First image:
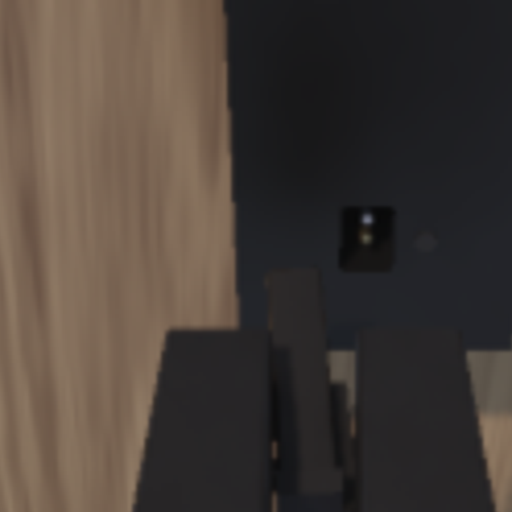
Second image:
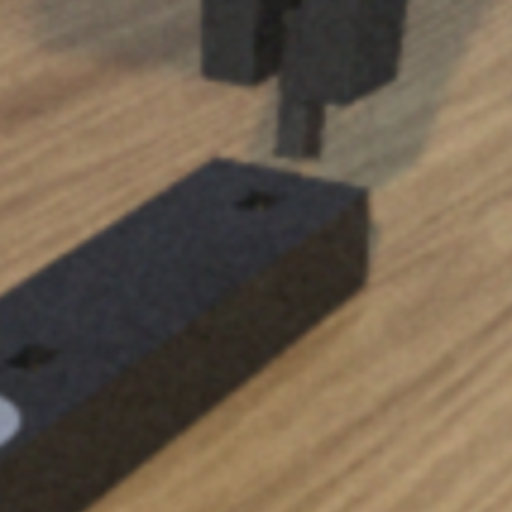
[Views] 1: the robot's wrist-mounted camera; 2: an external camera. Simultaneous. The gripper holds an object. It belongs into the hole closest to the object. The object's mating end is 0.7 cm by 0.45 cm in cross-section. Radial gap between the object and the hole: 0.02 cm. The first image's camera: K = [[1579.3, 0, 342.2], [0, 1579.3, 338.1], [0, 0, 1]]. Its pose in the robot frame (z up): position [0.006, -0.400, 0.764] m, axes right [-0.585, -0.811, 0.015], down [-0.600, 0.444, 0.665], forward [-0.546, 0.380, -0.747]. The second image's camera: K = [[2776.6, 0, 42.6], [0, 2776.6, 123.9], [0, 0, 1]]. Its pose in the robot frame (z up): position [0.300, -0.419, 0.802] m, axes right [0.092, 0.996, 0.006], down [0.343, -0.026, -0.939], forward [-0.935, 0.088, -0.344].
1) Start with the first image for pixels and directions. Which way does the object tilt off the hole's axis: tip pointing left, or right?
Left
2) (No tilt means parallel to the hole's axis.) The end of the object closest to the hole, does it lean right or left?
It leans left.
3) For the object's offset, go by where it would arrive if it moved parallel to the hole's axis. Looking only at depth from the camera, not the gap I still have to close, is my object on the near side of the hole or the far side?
It's on the near side.
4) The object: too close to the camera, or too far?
Too close
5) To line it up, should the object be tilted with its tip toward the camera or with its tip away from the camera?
Tilt it 17.1° with its tip away from the camera.
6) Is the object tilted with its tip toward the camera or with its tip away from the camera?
It's tilted 17.1° with its tip toward the camera.
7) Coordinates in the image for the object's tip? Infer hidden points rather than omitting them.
(294, 289)
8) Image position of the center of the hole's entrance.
(367, 240)
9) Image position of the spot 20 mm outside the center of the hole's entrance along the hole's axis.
(373, 397)
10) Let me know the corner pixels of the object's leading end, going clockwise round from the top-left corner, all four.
(266, 267), (321, 264), (320, 310), (268, 313)
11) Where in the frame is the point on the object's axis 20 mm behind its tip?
(309, 506)
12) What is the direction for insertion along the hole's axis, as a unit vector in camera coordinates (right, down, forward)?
[-0.01, -0.67, 0.75]
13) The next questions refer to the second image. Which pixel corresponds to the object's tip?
(296, 158)
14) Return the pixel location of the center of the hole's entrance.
(259, 201)
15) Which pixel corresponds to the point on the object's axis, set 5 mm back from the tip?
(300, 123)
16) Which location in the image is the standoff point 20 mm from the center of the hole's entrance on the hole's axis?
(263, 69)
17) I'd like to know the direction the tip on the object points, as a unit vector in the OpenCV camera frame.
[-0.10, 0.99, 0.06]
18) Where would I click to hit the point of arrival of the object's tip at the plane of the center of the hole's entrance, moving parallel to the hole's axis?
(294, 212)
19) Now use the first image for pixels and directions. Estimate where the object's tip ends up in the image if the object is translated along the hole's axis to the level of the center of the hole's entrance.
(295, 229)
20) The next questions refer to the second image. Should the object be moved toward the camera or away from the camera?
away from the camera
